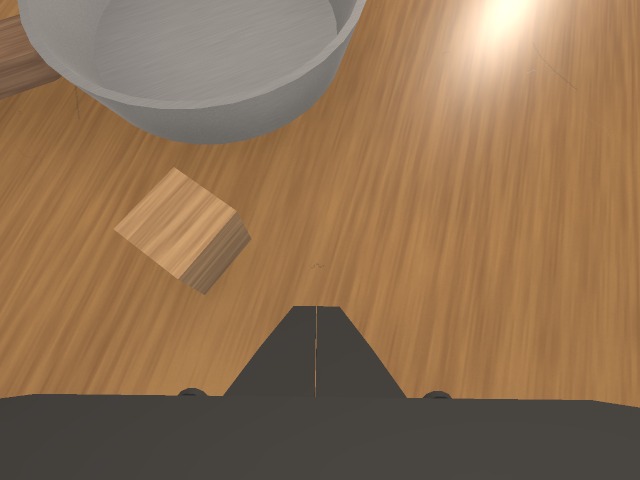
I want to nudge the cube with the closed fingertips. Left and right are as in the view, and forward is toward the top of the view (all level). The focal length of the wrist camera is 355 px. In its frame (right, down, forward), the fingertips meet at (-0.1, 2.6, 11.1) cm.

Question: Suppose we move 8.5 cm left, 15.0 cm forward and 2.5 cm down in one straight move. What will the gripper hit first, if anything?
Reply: The cube
